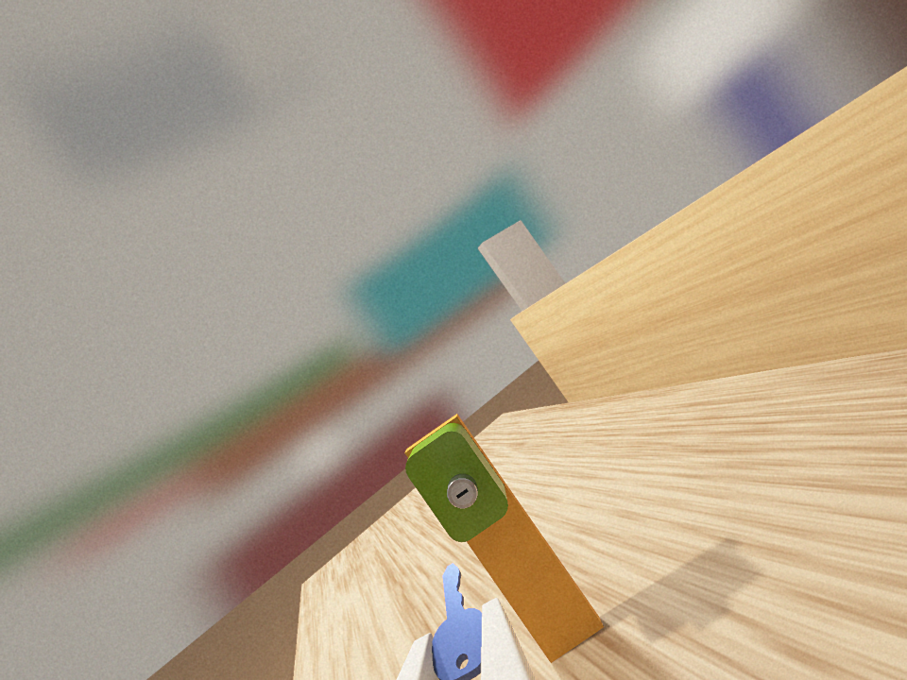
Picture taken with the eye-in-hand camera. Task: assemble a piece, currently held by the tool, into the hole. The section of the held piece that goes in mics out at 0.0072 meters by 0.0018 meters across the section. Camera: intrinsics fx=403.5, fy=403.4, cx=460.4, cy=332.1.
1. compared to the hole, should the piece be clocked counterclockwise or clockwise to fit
counterclockwise
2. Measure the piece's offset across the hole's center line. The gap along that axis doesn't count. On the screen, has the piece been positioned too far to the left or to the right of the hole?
It has been positioned too far to the left.
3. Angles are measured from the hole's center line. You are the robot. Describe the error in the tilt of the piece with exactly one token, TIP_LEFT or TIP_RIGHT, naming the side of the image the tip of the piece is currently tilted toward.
TIP_LEFT
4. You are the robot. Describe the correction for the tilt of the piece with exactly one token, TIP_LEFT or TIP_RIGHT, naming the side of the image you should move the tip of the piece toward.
TIP_RIGHT
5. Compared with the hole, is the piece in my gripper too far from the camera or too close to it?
It's too close to the camera.
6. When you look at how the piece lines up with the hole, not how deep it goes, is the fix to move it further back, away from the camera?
Yes
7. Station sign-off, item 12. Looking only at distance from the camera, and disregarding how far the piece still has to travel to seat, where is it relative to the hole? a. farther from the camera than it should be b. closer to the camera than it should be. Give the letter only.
b
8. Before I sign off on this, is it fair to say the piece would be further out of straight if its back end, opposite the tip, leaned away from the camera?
Yes
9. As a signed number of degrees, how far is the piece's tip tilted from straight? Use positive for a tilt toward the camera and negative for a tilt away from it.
+13.7°
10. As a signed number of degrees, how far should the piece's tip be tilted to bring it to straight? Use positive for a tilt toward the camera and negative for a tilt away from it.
-13.7°
